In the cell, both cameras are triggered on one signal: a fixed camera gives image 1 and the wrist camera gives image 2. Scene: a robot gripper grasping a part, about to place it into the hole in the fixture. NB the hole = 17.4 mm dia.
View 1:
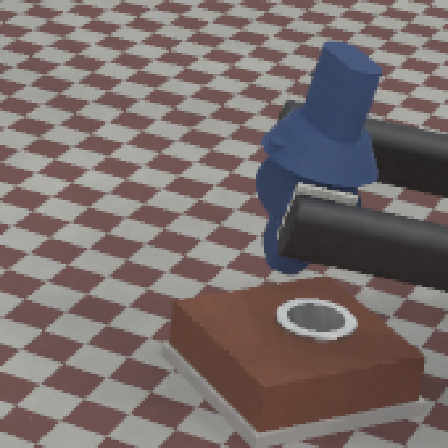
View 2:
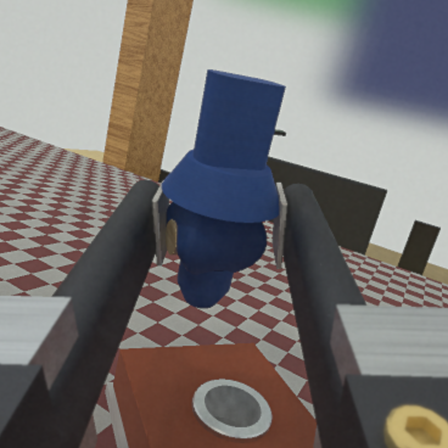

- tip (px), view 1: (283, 265)
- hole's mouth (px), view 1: (316, 317)
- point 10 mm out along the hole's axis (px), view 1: (320, 287)
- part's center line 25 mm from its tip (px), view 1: (309, 188)
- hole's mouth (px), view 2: (233, 405)
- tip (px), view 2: (200, 298)
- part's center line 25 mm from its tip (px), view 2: (215, 227)
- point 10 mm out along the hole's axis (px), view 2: (241, 376)
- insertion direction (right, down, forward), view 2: [-0.24, 0.93, 0.27]
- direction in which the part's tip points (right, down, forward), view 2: [-0.21, 0.88, 0.43]
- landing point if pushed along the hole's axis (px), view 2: (184, 365)
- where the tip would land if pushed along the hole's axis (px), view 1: (273, 341)
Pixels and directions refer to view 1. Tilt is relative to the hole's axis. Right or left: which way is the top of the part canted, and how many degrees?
Right, 10 degrees
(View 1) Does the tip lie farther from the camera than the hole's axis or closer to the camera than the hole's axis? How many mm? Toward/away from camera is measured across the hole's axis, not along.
18.6 mm closer
